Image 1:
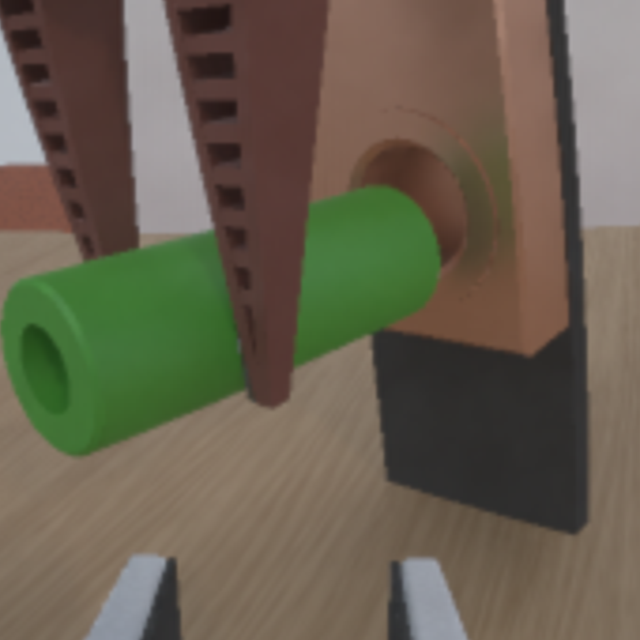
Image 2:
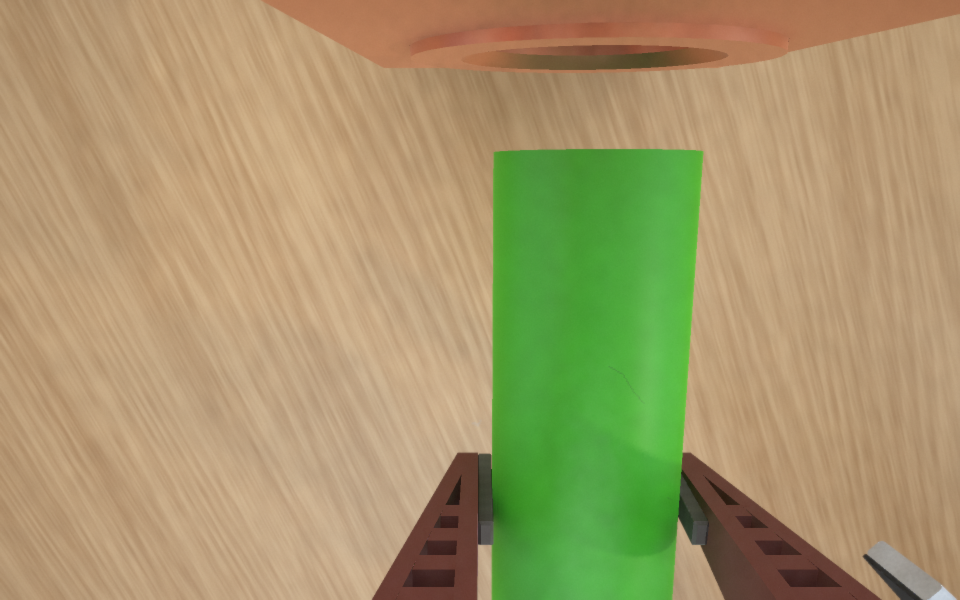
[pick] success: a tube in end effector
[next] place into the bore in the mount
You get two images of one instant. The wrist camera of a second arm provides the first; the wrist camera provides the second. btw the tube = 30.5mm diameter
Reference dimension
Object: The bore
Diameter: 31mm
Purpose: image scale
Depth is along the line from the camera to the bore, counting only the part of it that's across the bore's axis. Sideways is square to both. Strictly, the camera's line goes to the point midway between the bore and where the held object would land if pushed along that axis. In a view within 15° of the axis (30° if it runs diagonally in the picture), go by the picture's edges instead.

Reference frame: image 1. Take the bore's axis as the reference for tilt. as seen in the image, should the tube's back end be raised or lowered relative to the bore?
it should be lowered.
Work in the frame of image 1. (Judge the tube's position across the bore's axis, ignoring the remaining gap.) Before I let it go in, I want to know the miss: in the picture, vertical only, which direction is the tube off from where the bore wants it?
Down
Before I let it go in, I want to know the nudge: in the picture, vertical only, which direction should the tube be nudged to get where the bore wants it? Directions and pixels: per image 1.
Up
